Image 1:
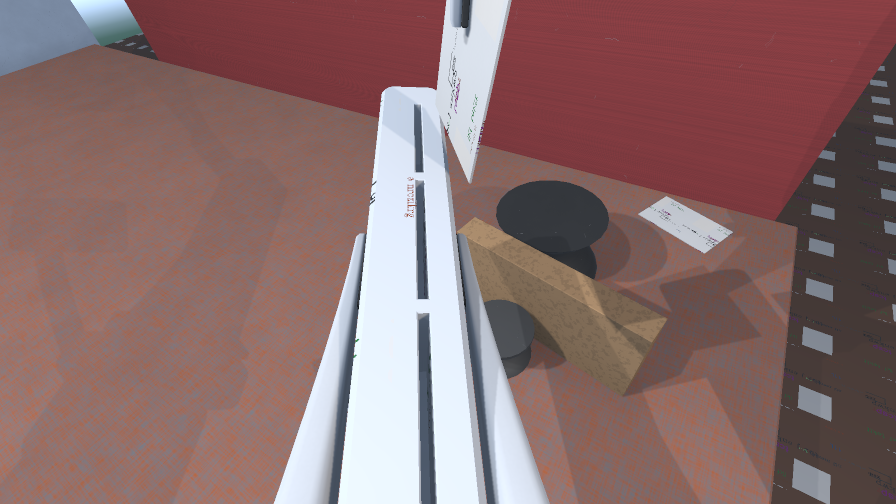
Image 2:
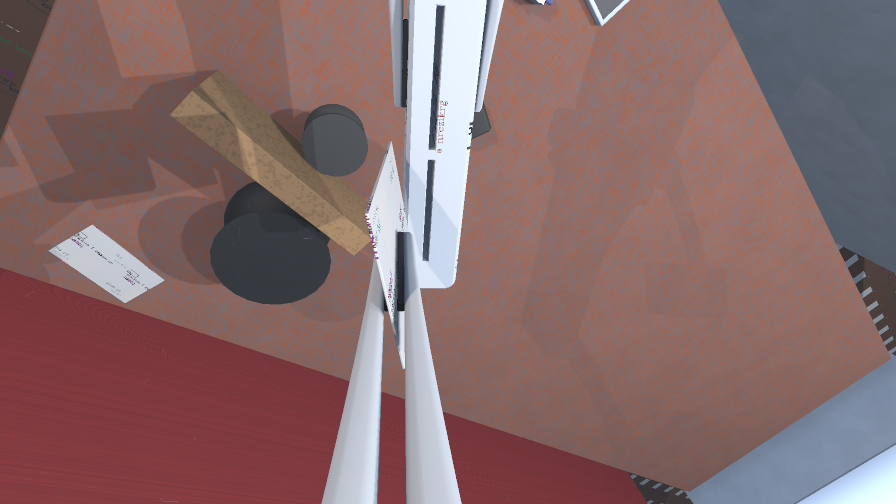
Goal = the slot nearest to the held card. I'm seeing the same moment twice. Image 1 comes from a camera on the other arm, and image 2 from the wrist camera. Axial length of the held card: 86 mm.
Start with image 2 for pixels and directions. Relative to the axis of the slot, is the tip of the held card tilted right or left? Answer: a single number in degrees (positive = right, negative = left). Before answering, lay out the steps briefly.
Tip at x=401, y=198
50 mm back along its center line: x=394, y=244
If it were straight, that would be at x=402, y=254
The difference has a component of 6.6 px left
At about 2.71 px/mm, that's 6.6 / 2.71 = 2.4 mm
Its back end leans asin(2.4 / 50) = 3° that way, so its tip points right
So: 3
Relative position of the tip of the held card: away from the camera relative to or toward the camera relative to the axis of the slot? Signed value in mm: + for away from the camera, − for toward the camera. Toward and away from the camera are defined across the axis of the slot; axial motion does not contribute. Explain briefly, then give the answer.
Image 2: tip at x=401, y=198, slot at x=427, y=214
Image 1: tip at x=451, y=140, slot at x=418, y=134
Let g be the gap along the axis, d the offset away from image 2's camera, and s the offset to the right in image 2
s ≈ -12.2 mm
In image 2 it looks -9.5 mm out along the axis: 0.45 g + 0.89 d + 0.06 s = -9.5
In image 1 it looks -2.1 mm out along the axis: 0.87 g + 0.49 d - 0.06 s = -2.1
Solving: g = 3.2 mm, d = -11.5 mm
So: -11.5
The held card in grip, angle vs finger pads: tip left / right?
right
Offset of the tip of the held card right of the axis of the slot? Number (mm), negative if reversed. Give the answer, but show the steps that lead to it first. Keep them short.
Tip at x=401, y=198, slot at x=427, y=214
Gap along the axis ≈ 3.2 mm
Pushed straight in, it lands at x=401, y=195
Its miss has a component of 24.7 px left
Scale that way ≈ 2.03 px/mm
Offset = 24.7 / 2.03 = 12.2 mm
So: -12.2
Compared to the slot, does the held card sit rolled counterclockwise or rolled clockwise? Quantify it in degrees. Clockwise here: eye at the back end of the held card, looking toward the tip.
counterclockwise, 12 degrees
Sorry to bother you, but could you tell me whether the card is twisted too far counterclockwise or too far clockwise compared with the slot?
Counterclockwise
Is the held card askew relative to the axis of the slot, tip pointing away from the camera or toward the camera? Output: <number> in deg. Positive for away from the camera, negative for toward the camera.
5
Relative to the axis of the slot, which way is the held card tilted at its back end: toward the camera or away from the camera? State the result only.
toward
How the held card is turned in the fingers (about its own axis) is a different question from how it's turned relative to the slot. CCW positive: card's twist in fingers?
+11°
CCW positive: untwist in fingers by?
-11°
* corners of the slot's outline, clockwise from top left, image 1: x=414, y=103, x=421, y=103, x=423, y=171, x=415, y=171
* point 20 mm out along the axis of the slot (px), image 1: x=419, y=88
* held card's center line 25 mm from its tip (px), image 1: x=460, y=82
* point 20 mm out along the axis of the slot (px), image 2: x=430, y=234
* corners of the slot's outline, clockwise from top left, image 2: x=427, y=160, x=434, y=160, x=428, y=261, x=422, y=261
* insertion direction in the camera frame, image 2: [-0.10, -0.54, 0.83]
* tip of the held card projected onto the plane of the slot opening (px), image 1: x=450, y=147
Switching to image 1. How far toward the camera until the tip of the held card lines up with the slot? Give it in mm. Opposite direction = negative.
-9.1
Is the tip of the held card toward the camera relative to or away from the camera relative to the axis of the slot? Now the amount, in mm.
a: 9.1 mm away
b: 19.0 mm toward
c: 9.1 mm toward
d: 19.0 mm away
c
